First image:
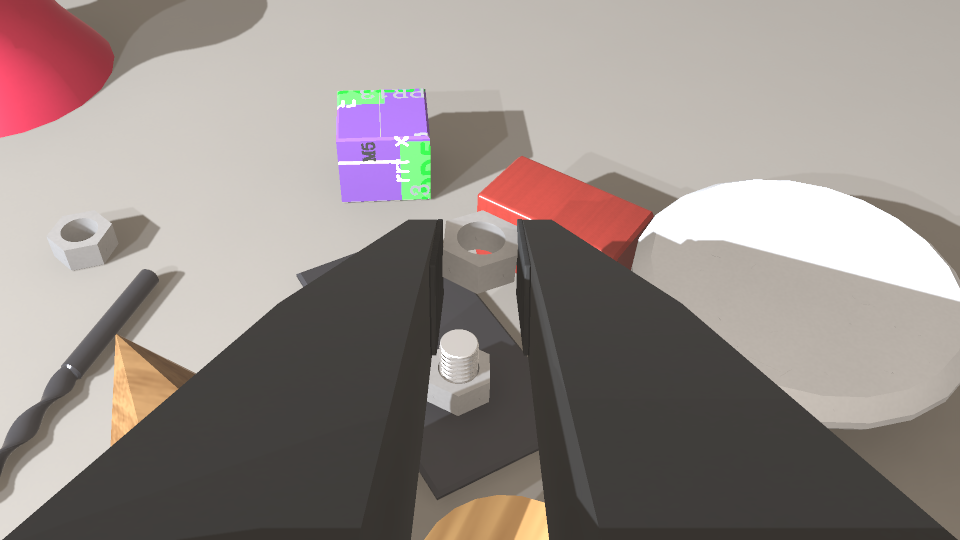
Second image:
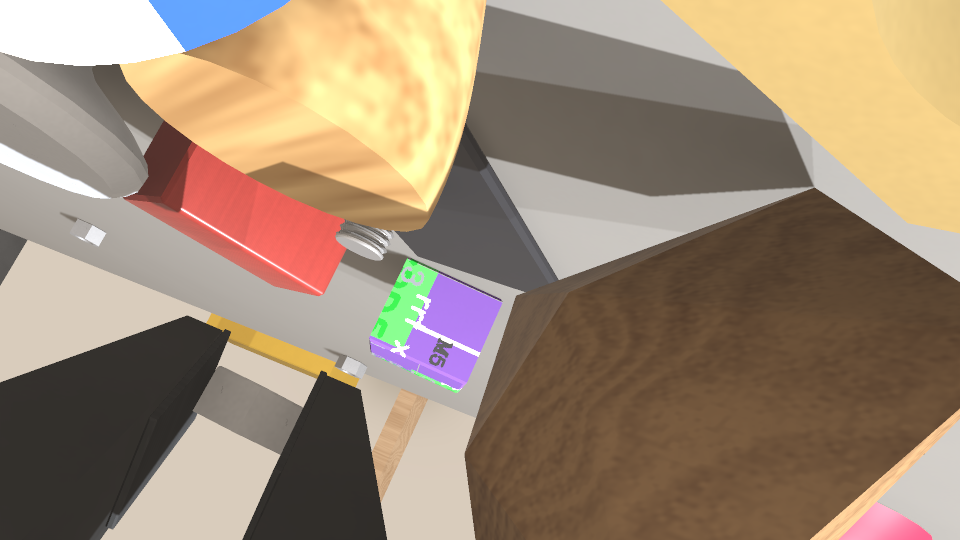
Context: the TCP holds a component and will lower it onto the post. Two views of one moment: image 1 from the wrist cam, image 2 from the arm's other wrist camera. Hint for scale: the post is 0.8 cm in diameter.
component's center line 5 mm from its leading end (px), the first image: (480, 245)
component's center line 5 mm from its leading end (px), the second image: (244, 420)
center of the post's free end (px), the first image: (459, 342)
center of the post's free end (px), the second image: (358, 248)
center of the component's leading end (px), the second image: (262, 387)
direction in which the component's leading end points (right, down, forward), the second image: [0.44, -0.87, 0.24]
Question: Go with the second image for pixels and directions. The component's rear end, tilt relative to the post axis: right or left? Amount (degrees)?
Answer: left, 2 degrees
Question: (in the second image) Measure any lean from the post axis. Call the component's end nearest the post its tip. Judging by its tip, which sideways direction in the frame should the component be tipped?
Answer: Left
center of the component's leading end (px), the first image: (478, 265)
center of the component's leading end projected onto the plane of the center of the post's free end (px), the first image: (475, 352)
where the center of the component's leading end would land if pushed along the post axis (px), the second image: (339, 235)
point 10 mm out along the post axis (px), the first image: (459, 308)
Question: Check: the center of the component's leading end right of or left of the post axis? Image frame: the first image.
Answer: right
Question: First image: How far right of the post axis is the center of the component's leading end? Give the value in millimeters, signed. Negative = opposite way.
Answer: 3
